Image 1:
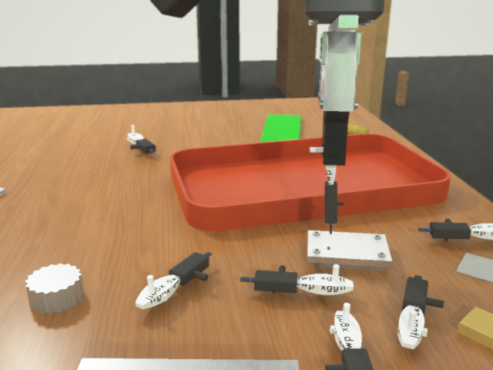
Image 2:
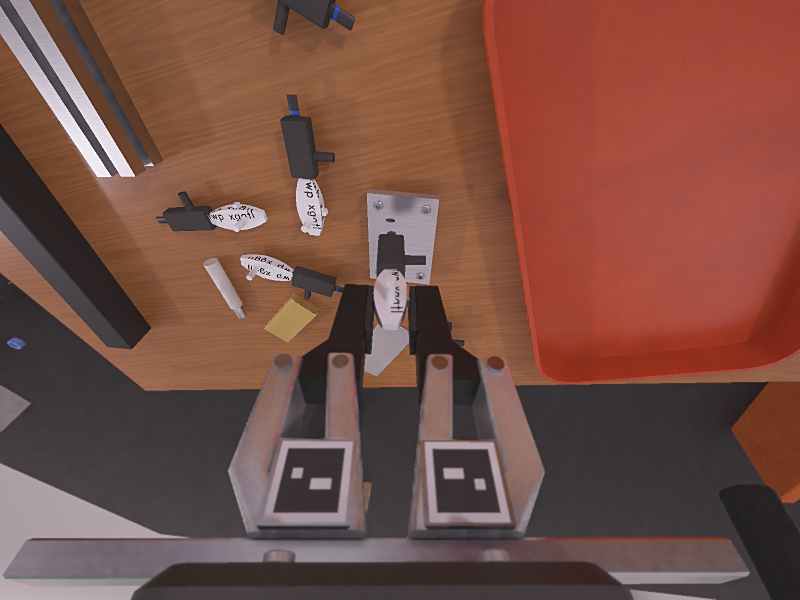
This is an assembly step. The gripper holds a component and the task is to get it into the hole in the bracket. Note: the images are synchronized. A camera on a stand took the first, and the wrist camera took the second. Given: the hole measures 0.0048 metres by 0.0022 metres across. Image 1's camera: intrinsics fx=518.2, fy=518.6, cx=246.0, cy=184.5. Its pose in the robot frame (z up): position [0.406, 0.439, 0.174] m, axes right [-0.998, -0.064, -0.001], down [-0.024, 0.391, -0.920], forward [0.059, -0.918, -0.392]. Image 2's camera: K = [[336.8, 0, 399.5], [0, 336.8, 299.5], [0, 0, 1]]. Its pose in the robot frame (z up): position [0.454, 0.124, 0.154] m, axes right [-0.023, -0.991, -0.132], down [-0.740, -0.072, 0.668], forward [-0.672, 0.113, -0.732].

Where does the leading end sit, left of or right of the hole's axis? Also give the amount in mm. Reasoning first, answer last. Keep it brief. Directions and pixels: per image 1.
Leading end at x=330, y=233, hole at x=328, y=248
Gap along the axis ≈ 9.5 mm
Pushed straight in, it lands at x=329, y=246
Its miss has a component of 1.3 px right
Scale that way ≈ 1.6 px/mm
Offset = 1.3 / 1.6 = 0.8 mm
=> 0.8 mm right
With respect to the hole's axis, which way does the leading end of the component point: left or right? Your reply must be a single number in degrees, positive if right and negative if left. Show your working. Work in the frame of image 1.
Leading end at x=330, y=233
30 mm back along its center line: x=330, y=187
If it were straight, that would be at x=334, y=189
The difference has a component of 3.3 px left
At about 1.66 px/mm, that's 3.3 / 1.66 = 2.0 mm
Its back end leans asin(2.0 / 30) = 4° that way, so its leading end points right
=> 4
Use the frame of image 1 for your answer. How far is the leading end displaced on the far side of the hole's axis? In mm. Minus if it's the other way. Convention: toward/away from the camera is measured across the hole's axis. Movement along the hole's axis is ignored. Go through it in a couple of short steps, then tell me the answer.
Image 1: leading end at x=330, y=233, hole at x=328, y=248
Image 2: leading end at x=391, y=232, hole at x=390, y=220
Let g be the gap along the axis, d the offset away from image 1's camera, and s the offset to the right in image 1
s ≈ 0.8 mm
In image 1 it looks 9.3 mm out along the axis: 0.87 g + 0.49 d = 9.3
In image 2 it looks 2.1 mm across the axis (right is positive): 0.98 d + 0.19 s = 2.1
Solving: g = 9.6 mm, d = 2.0 mm
=> 2.0
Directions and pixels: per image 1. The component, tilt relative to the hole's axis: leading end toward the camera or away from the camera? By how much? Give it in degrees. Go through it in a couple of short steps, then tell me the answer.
If it were straight, the component would be seen about 62° from end-on
It's seen about 70° from end-on
Its back end leans 70 - 62 = 8° away from the camera, so its leading end points toward the camera
=> 8 deg toward
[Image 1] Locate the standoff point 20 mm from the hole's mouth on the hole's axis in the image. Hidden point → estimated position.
x=330, y=219
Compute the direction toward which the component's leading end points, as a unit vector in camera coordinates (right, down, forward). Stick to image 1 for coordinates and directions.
[0.04, 0.97, 0.25]
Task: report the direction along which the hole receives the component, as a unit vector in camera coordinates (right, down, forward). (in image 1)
[0.00, 0.92, 0.39]
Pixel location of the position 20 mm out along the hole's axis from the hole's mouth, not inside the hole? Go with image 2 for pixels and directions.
x=383, y=242
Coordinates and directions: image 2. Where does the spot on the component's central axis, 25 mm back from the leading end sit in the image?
x=390, y=261
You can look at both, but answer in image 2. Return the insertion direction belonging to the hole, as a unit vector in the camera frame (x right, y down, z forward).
[0.13, -0.67, 0.73]
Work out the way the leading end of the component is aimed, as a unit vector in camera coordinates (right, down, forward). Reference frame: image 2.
[-0.01, -0.63, 0.77]
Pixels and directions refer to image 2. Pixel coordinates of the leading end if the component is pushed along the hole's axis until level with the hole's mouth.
x=394, y=222
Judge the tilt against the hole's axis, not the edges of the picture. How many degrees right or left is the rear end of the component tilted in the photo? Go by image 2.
7° right.
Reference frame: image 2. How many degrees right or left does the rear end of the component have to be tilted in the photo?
7° left.
